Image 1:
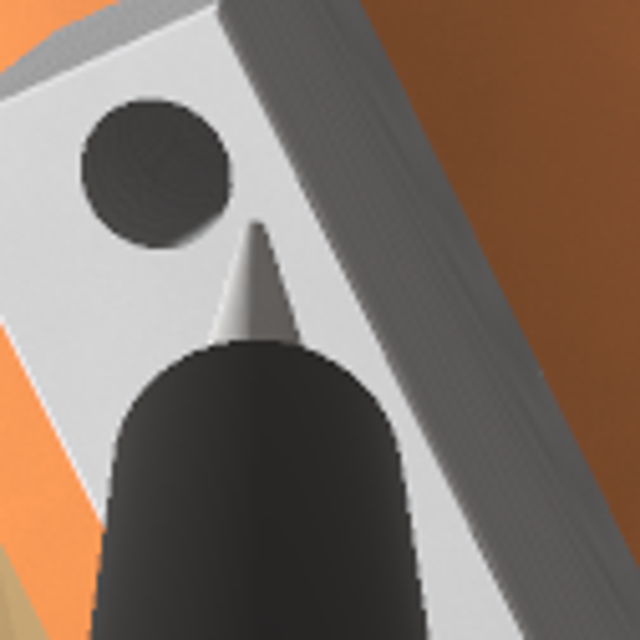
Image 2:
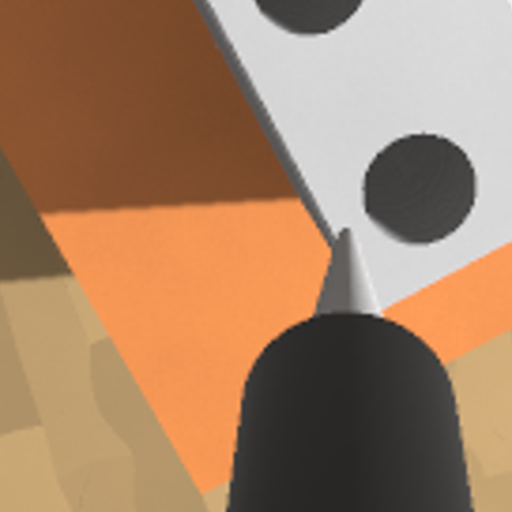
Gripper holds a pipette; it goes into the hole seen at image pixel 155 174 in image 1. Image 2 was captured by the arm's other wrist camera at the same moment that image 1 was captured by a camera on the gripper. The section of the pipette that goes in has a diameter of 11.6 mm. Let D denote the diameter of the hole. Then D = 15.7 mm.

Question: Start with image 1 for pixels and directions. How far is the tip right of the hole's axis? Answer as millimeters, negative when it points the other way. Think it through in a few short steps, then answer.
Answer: Tip at (254, 232), hole at (155, 174)
Gap along the axis ≈ 17.5 mm
Pushed straight in, it lands at (289, 180)
Its miss has a component of 134.0 px right
Scale that way ≈ 9.87 px/mm
Offset = 134.0 / 9.87 = 13.6 mm
Final answer: 13.6
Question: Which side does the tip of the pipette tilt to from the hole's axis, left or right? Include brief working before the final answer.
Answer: Tip at (254, 232)
50 mm back along its center line: (256, 448)
If it were straight, that would be at (118, 432)
The difference has a component of 135.7 px right
At about 13.62 px/mm, that's 135.7 / 13.62 = 10.0 mm
Its tail end leans asin(10.0 / 50) = 12° that way, so its tip points left
Final answer: Left
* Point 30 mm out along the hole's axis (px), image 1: (76, 265)
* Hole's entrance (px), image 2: (419, 189)
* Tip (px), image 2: (346, 237)
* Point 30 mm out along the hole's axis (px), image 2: (481, 261)
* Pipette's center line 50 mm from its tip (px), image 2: (348, 392)
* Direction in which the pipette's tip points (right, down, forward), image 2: [0.09, -0.19, 0.98]
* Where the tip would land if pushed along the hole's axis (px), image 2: (320, 196)
